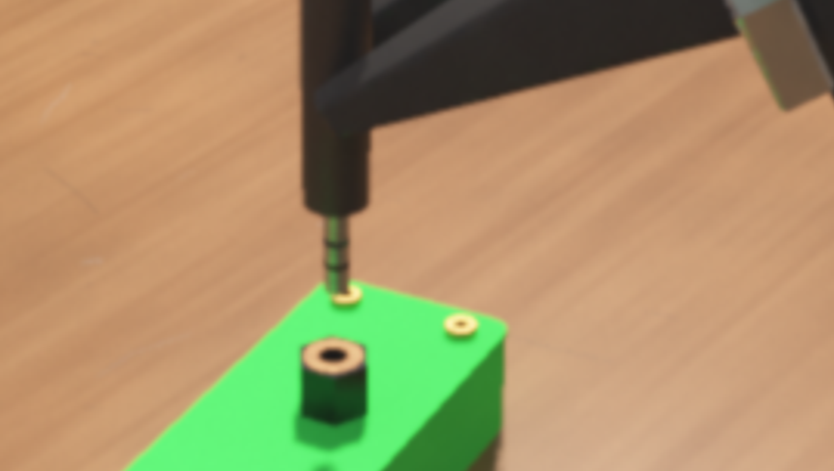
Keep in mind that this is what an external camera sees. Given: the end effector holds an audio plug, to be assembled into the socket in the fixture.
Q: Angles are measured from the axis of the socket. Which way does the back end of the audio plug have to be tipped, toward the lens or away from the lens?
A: Away from the lens

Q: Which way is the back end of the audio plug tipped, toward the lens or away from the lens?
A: Toward the lens
